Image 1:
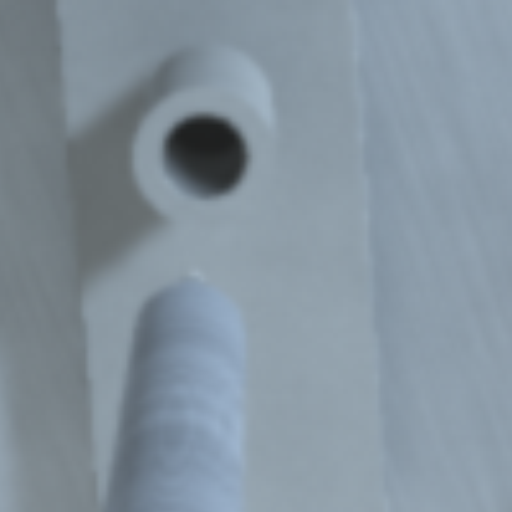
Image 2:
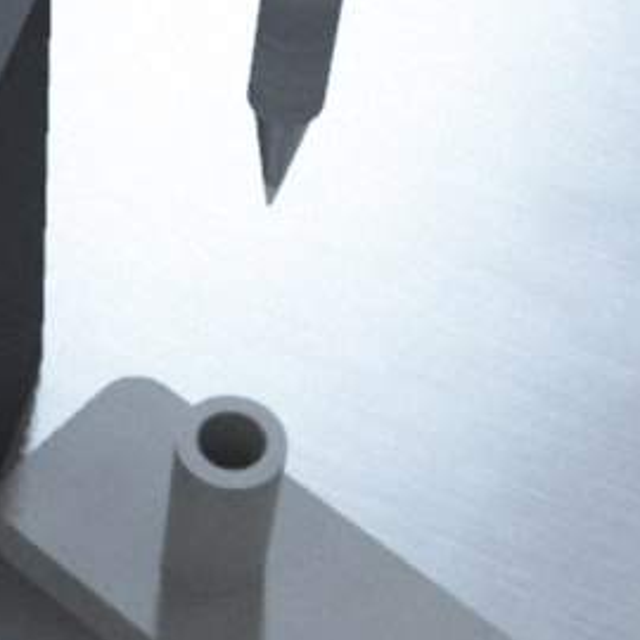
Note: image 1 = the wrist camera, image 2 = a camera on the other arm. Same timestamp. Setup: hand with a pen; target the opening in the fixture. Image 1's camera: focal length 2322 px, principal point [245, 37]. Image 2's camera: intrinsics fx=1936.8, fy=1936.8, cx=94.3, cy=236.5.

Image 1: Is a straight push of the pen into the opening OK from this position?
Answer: Yes. It's lined up and straight, so guide it straight in.
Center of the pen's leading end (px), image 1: [193, 277]
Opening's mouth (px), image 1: [203, 157]
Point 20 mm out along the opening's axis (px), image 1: [200, 202]
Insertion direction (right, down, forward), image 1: [0.00, -0.16, 0.99]
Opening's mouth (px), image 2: [231, 440]
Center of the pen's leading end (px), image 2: [269, 204]
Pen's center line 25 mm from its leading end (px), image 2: [294, 42]
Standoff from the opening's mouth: 46.8 mm
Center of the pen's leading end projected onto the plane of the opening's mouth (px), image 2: [231, 440]
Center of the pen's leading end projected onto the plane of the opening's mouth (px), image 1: [203, 157]
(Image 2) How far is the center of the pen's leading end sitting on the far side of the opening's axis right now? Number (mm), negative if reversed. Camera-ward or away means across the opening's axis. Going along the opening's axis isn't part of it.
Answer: 0.0
